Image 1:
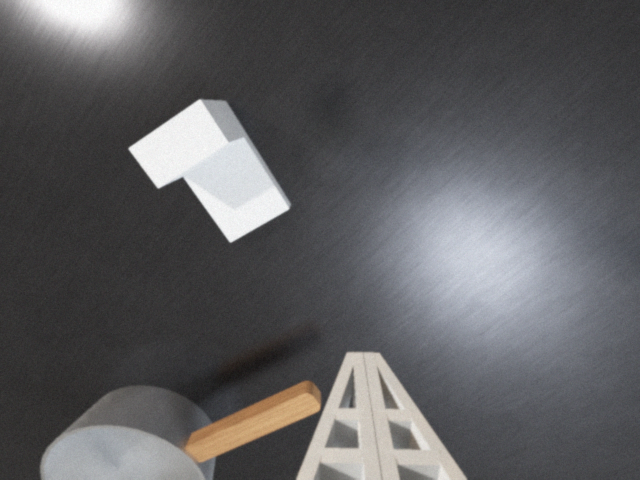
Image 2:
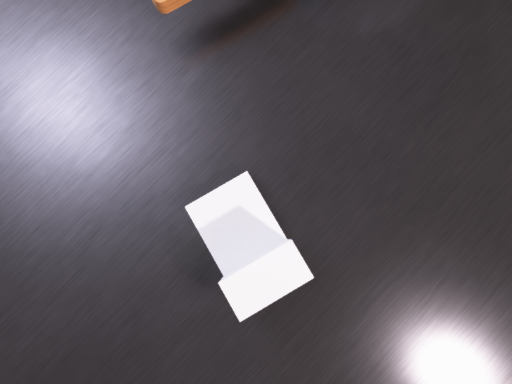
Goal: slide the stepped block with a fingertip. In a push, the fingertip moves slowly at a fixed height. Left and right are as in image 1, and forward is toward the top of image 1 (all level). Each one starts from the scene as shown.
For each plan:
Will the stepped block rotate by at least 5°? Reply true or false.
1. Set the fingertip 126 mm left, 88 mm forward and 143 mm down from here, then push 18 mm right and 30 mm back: false
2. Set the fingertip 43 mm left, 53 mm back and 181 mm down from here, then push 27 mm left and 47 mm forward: false
